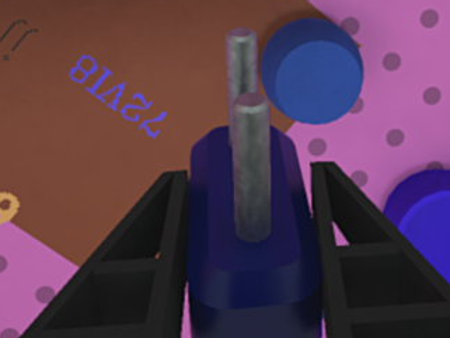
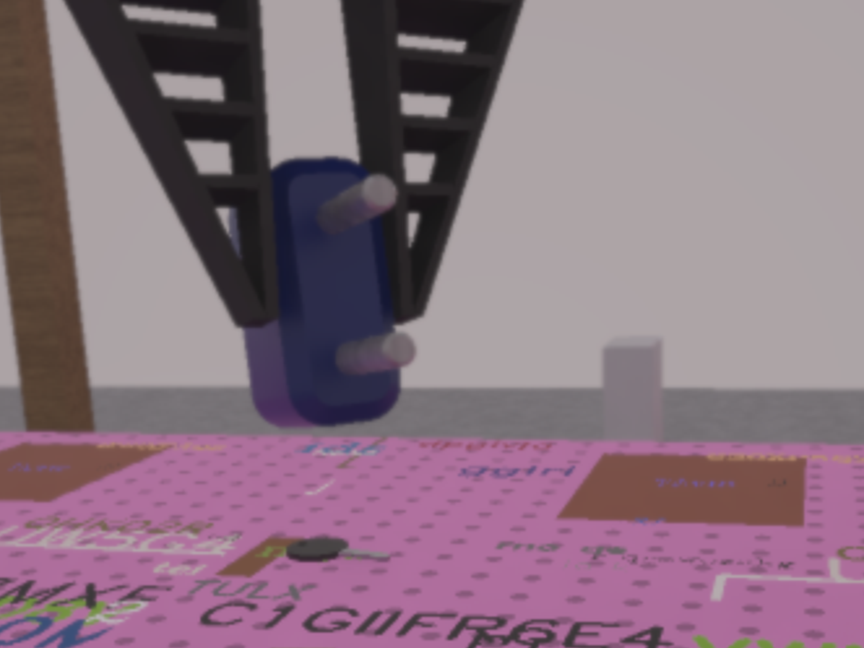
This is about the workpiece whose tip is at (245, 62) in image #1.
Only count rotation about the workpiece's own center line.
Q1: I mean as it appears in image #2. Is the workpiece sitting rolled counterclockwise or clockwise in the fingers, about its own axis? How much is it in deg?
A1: Counterclockwise, 4.2°
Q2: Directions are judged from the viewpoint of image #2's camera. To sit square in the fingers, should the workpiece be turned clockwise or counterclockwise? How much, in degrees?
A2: Clockwise, 4.2°
